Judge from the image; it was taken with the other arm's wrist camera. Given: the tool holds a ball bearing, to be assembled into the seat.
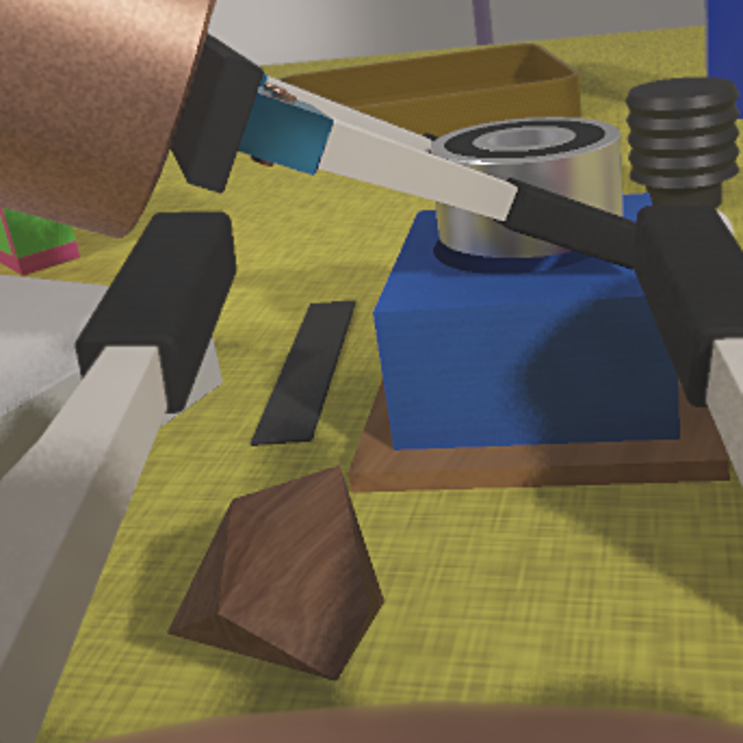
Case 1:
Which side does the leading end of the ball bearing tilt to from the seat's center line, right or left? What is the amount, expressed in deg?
1.2° left

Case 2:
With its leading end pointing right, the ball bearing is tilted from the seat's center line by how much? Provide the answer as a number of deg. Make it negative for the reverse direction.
-1.2

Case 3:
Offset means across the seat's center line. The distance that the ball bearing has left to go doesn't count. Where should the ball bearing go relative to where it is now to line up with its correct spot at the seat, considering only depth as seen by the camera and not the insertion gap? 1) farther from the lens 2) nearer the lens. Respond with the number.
1

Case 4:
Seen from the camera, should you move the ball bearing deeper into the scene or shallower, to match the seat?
Deeper

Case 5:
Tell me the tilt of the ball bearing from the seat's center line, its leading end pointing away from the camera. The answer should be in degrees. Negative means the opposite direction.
-0.6
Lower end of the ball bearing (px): (529, 226)
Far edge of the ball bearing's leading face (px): (527, 200)
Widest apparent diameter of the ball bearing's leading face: 184 px
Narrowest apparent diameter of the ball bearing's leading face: 56 px
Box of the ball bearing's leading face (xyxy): [438, 199, 622, 257]
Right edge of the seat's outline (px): (612, 232)
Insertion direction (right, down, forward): [0.12, 0.92, 0.37]
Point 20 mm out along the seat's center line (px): (514, 159)
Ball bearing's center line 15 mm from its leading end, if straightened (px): (524, 163)
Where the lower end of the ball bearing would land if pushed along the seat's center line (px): (531, 247)
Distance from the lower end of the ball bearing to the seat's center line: 5 mm
